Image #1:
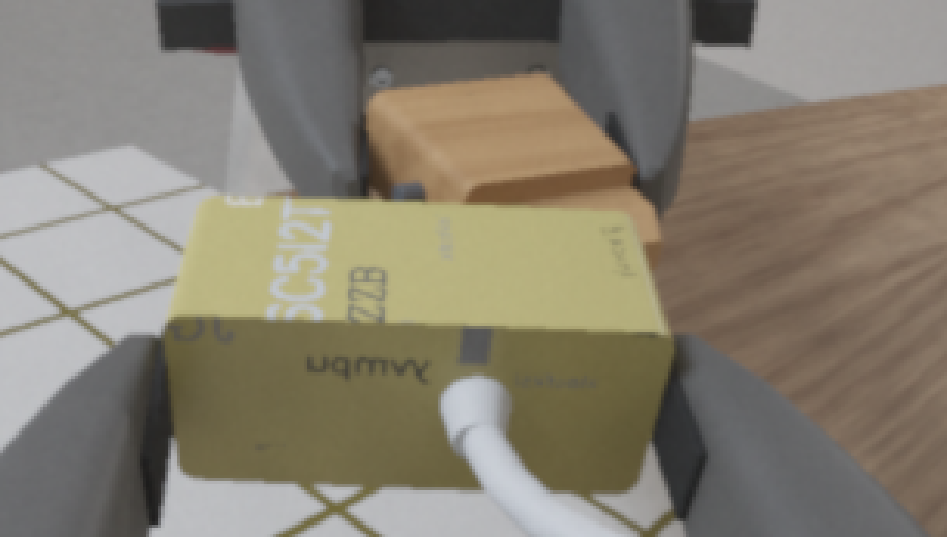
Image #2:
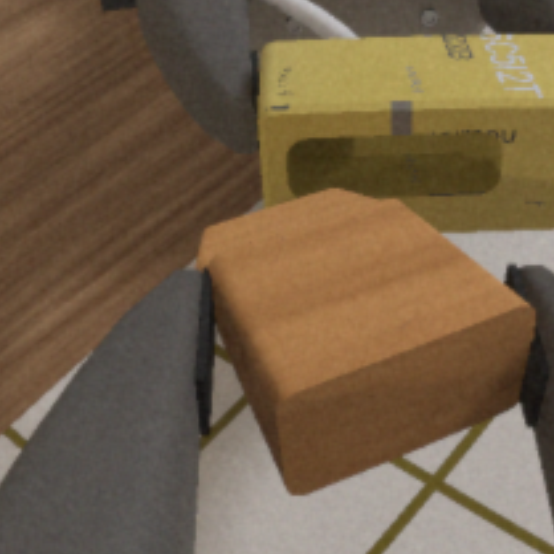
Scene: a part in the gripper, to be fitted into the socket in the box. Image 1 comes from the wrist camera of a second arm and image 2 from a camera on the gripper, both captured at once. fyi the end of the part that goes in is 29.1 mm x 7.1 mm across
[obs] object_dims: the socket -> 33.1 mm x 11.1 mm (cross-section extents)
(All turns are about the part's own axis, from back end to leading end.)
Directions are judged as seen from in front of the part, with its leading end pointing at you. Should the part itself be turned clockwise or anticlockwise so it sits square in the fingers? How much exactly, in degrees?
Anticlockwise, 5.1°
